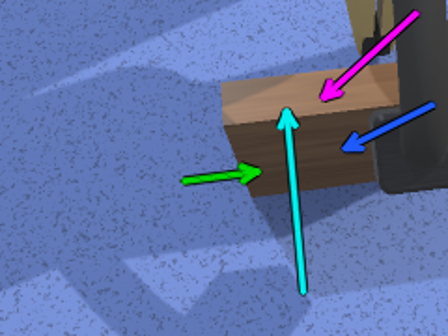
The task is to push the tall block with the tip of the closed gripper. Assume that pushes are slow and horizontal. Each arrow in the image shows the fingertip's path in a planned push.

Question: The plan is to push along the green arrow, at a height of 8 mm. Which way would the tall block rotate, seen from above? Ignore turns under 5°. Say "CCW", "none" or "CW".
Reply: none
